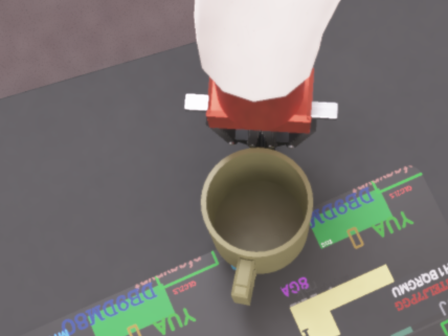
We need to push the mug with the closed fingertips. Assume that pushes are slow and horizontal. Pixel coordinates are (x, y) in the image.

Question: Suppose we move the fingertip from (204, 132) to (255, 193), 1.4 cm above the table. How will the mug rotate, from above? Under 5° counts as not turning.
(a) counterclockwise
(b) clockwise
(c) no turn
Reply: b
